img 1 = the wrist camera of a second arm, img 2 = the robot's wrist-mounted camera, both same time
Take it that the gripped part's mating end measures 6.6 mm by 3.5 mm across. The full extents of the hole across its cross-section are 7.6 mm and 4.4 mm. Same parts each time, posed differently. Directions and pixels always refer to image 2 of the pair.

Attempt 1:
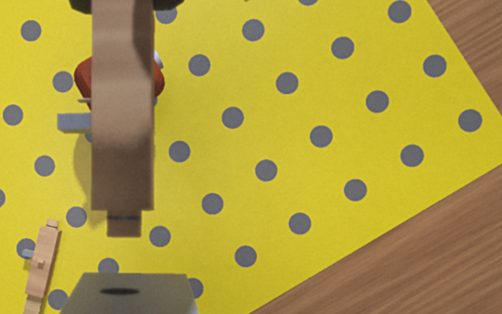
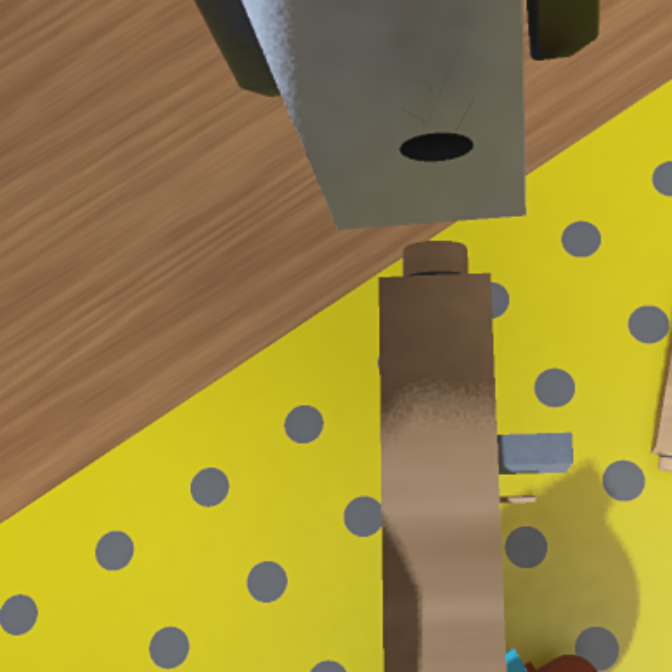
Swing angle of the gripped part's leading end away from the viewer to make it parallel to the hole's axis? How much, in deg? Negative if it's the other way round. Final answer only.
6

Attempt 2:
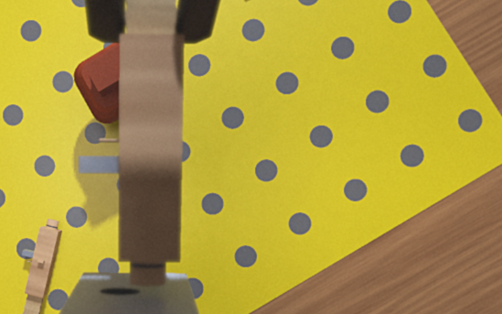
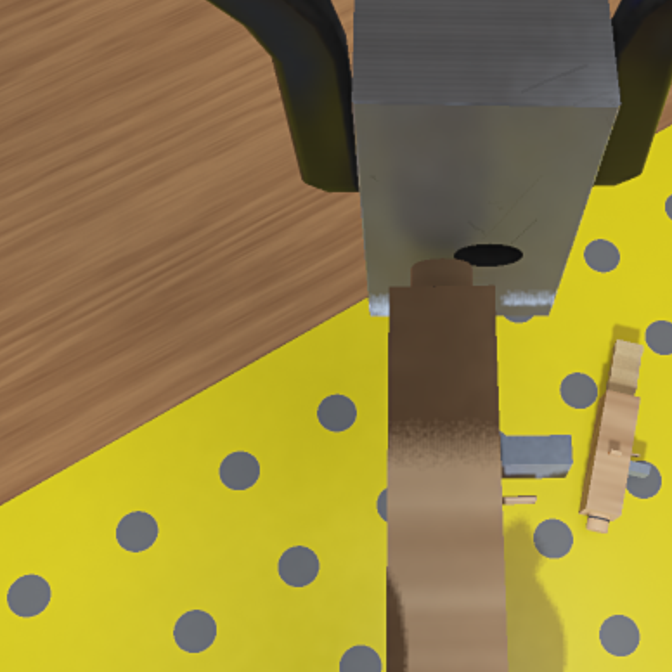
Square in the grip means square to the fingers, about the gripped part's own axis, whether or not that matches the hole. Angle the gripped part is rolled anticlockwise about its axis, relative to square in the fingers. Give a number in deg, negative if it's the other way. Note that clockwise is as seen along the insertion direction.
0
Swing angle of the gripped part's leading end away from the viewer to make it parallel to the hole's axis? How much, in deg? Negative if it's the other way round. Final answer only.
2
